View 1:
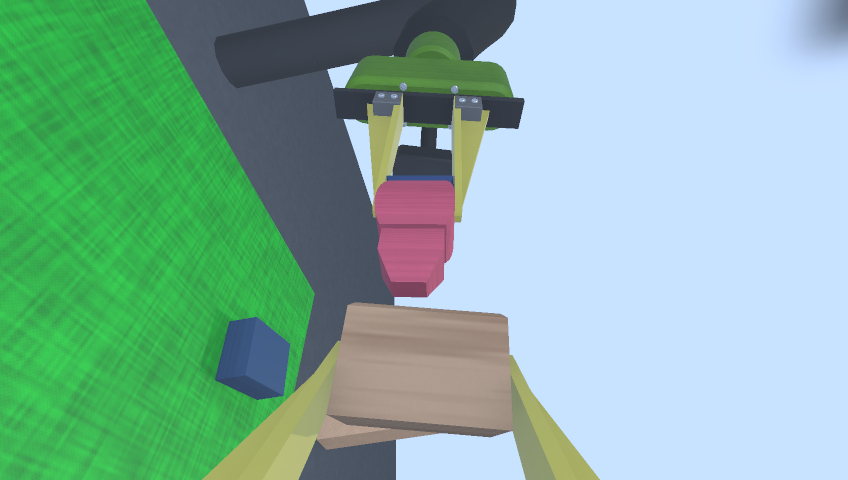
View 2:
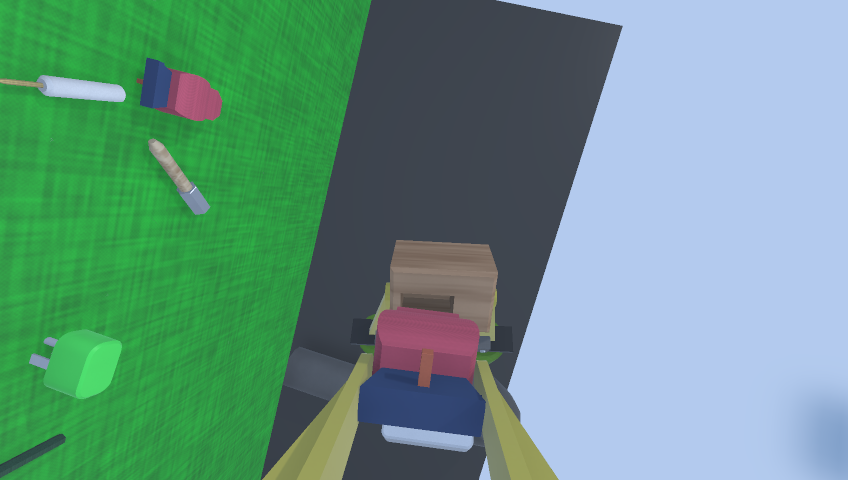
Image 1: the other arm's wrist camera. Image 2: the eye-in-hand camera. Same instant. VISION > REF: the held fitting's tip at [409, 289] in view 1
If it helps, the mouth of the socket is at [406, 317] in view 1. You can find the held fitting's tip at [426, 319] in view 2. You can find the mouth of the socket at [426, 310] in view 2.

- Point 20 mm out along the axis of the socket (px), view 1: [411, 265]
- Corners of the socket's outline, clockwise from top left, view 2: [400, 293], [454, 295], [451, 326], [399, 323]
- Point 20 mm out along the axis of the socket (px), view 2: [425, 337]
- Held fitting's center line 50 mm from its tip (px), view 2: [422, 378]
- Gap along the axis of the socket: 11.6 mm
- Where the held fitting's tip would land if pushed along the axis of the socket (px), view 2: [426, 304]
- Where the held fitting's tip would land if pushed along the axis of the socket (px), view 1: [406, 320]
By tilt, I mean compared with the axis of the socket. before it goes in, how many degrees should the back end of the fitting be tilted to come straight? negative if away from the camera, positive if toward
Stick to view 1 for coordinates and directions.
+15.4°
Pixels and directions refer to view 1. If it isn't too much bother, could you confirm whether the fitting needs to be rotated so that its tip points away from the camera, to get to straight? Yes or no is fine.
Yes
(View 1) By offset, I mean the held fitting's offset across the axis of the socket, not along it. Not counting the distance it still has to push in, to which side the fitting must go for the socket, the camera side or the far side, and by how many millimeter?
To the camera side, 3.1 mm.
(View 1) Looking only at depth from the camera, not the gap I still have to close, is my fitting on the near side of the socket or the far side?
It's on the far side.
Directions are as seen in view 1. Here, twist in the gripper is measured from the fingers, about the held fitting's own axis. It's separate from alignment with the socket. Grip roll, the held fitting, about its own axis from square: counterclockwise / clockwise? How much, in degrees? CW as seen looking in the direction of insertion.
Clockwise, 4.0 degrees
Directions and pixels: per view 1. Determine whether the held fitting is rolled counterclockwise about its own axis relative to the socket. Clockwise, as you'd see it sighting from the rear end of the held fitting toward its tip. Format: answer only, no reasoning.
No
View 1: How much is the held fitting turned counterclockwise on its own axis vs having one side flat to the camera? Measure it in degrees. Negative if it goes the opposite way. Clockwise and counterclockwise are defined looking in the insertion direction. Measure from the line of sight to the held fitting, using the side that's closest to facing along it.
-7.2
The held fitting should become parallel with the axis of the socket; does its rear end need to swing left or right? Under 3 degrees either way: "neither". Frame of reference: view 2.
neither
